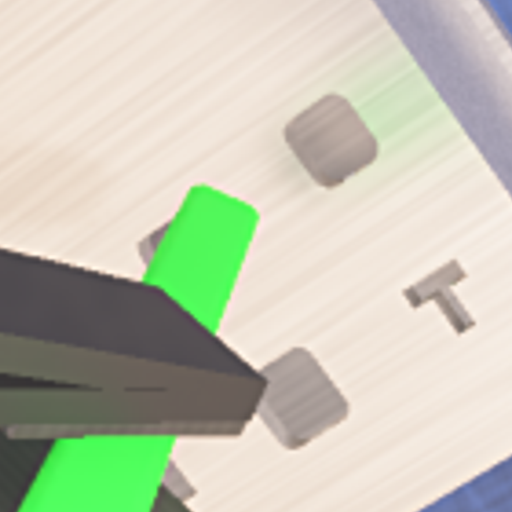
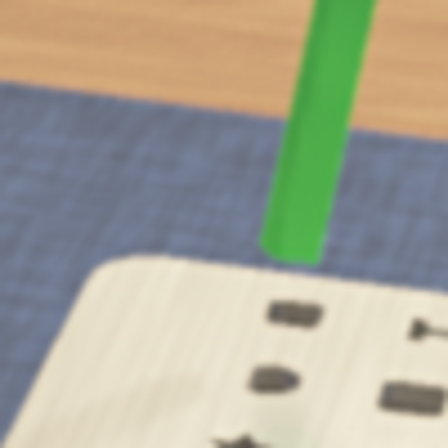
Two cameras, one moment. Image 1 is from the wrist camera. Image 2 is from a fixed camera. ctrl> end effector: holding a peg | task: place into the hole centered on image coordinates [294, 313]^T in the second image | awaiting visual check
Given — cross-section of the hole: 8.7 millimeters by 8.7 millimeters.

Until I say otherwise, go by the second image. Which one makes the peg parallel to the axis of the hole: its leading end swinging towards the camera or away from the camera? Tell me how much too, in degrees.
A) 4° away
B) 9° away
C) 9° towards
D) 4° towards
B
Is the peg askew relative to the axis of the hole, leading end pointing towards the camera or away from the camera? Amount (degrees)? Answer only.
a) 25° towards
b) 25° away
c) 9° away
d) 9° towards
d
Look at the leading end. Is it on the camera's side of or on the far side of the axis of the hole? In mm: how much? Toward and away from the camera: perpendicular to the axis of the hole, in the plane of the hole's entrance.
10 mm to the camera's side
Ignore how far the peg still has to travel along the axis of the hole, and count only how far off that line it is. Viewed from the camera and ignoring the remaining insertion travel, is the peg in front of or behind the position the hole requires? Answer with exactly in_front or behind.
in_front
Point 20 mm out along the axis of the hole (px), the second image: (301, 195)
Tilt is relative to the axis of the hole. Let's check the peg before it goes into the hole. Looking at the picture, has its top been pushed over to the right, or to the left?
Right
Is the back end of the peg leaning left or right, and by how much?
Right, 9°
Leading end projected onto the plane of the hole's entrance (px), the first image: (261, 189)
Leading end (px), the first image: (214, 227)
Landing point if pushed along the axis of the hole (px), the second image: (283, 343)
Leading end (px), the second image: (289, 253)
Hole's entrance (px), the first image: (331, 141)
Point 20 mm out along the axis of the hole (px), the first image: (272, 188)
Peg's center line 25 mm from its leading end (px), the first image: (179, 304)
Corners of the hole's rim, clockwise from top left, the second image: (271, 297), (327, 305), (317, 330), (261, 322)
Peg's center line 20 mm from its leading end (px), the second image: (317, 125)
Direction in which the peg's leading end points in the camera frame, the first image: [-0.11, -0.37, 0.92]
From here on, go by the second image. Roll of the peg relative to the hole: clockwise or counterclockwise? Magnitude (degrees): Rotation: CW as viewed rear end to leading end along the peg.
28° counterclockwise
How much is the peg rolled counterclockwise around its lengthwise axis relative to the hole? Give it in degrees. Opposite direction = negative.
28
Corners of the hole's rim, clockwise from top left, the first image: (276, 128), (338, 86), (386, 153), (324, 195)
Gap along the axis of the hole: 15 mm
